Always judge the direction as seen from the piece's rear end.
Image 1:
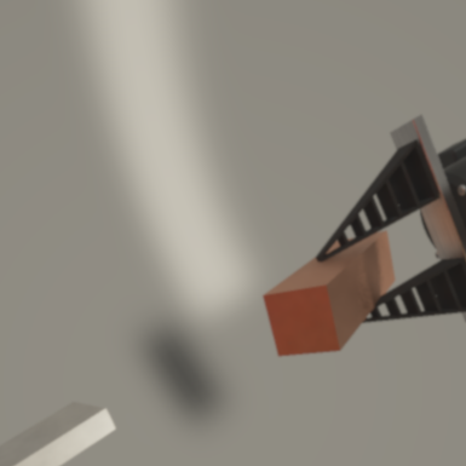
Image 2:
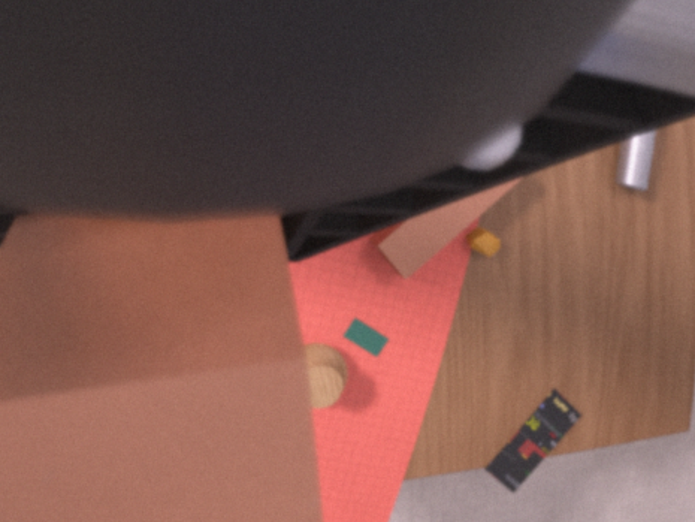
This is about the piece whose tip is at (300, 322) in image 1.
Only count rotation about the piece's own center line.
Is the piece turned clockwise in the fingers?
no
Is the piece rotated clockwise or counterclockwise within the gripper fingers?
counterclockwise
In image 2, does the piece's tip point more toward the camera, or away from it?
away
